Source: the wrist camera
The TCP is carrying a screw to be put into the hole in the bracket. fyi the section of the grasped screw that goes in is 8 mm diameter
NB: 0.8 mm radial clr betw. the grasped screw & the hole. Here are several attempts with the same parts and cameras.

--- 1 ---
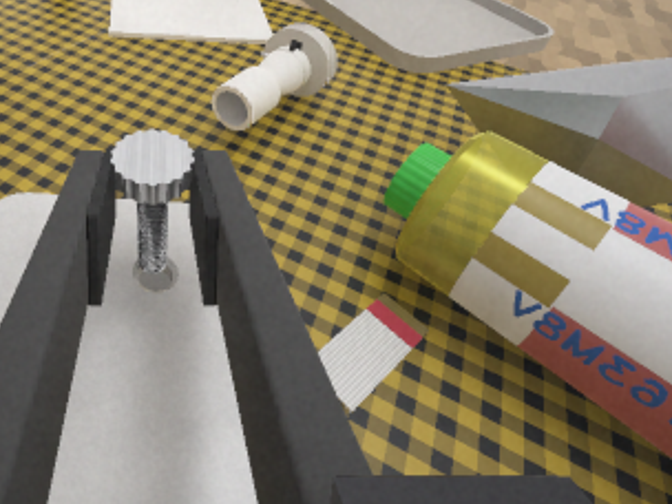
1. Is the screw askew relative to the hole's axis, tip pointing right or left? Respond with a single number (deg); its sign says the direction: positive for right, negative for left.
4
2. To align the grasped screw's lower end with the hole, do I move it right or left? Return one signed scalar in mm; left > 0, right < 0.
-1.1
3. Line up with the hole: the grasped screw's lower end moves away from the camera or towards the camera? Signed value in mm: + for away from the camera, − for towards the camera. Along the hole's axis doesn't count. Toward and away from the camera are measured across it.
-2.8
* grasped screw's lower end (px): (152, 262)
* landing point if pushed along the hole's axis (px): (152, 263)
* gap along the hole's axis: 0.4 mm

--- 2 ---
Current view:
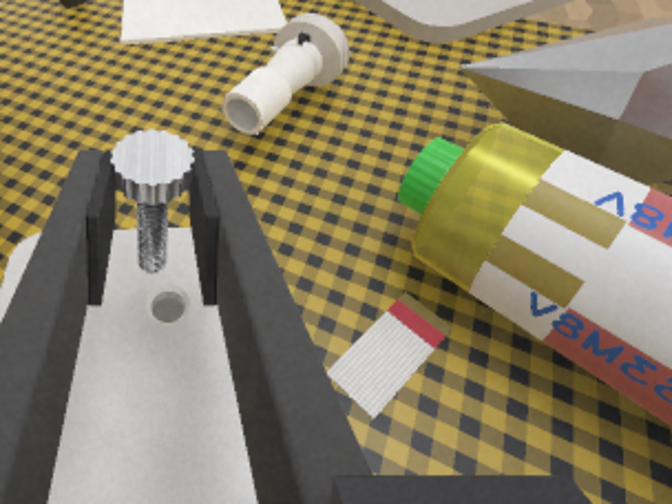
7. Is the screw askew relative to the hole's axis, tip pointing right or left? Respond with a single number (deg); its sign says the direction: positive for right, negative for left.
-5
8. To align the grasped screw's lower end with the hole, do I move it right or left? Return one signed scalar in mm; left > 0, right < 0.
-2.6
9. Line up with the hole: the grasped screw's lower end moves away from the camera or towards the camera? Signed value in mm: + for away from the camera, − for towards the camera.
-4.8
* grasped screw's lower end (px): (152, 262)
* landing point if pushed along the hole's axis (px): (156, 290)
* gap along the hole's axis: 13.8 mm

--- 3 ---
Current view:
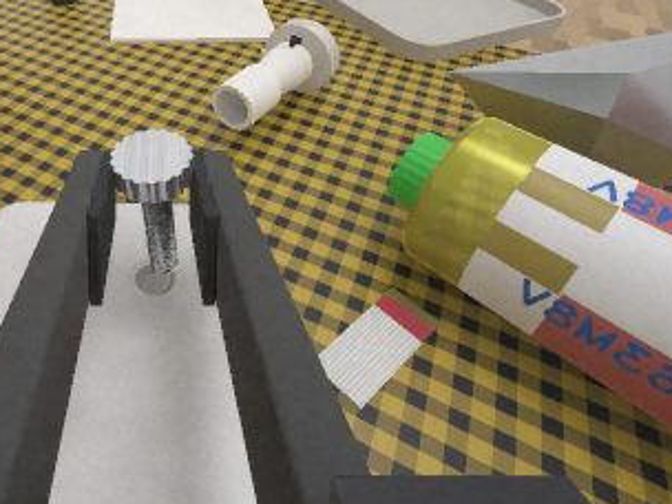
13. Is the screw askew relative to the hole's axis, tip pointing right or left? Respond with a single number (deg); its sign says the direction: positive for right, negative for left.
5
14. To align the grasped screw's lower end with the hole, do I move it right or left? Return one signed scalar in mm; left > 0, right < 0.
3.0
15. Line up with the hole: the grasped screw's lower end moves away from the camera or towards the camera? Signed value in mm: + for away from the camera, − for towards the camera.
-3.1
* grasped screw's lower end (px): (164, 263)
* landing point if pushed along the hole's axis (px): (164, 266)
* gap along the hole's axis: 1.2 mm

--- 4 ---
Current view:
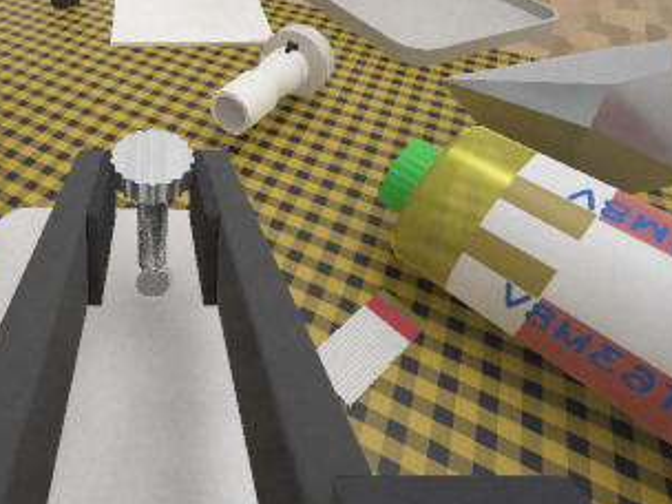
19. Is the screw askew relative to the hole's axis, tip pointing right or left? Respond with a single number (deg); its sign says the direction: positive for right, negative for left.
0
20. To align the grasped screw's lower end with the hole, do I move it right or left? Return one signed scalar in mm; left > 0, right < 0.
0.0
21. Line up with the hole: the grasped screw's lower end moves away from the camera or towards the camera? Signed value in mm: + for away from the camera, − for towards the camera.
0.0
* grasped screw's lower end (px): (152, 262)
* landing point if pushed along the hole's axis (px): (152, 279)
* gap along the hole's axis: 7.5 mm

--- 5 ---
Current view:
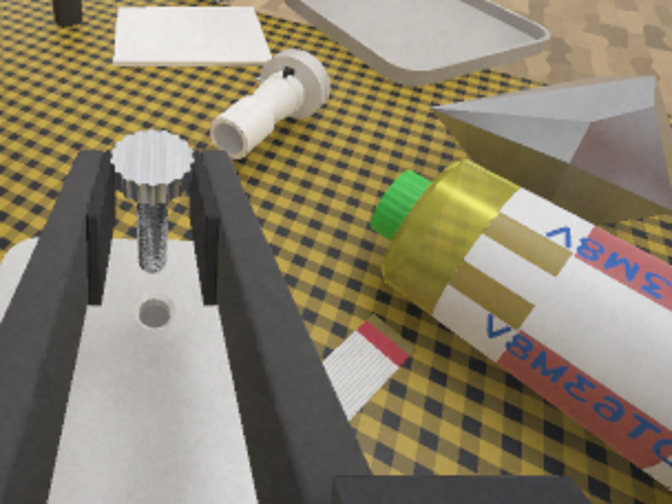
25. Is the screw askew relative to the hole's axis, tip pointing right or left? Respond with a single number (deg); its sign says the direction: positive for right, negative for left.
0
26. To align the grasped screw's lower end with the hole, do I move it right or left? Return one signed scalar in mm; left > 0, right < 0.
-0.6
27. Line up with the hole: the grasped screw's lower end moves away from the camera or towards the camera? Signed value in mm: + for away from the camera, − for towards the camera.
-0.3
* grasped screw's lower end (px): (152, 262)
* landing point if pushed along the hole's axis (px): (152, 309)
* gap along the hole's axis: 22.5 mm

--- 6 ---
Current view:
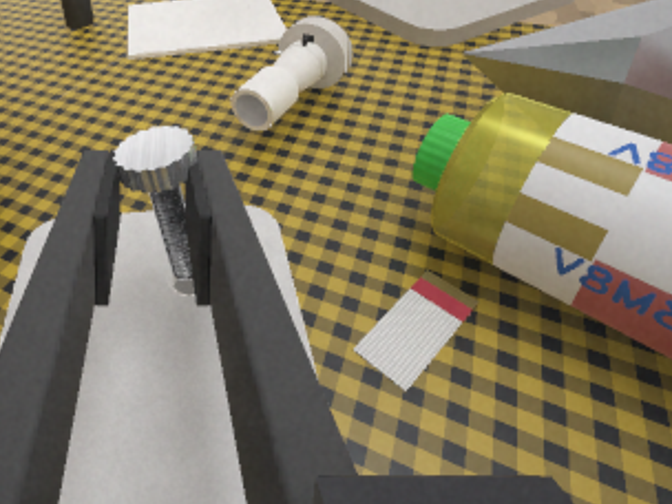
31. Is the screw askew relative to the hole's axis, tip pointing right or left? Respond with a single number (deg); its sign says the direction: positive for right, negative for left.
7
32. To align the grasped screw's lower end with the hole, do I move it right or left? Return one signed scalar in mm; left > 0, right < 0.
-0.4
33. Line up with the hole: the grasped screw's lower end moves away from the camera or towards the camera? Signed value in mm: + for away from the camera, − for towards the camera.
3.9
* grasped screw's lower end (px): (186, 270)
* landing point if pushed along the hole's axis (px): (188, 288)
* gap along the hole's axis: 7.7 mm

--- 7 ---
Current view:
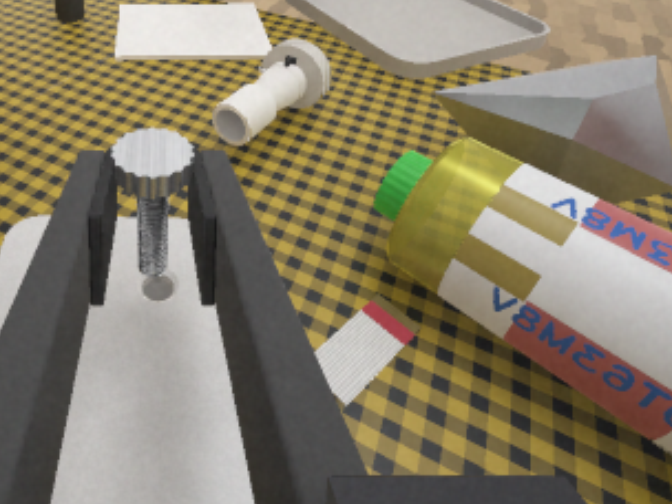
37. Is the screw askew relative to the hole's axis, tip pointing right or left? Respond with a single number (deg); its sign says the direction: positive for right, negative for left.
0
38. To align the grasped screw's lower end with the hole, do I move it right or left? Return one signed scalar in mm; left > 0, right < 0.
-1.5
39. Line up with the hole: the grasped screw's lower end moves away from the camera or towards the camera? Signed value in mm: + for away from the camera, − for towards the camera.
6.0
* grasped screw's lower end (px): (152, 266)
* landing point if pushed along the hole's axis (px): (152, 302)
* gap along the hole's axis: 15.6 mm

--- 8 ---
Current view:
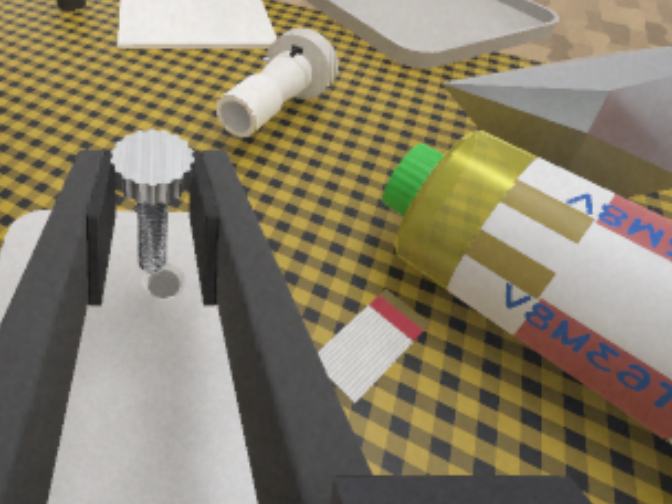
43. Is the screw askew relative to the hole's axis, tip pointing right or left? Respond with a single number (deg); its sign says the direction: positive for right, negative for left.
0
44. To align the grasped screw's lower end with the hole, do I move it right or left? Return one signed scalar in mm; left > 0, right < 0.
-3.2
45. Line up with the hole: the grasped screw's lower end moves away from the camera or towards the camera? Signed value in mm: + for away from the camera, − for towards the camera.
2.7
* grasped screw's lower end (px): (152, 262)
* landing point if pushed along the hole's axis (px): (152, 288)
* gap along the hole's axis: 11.8 mm
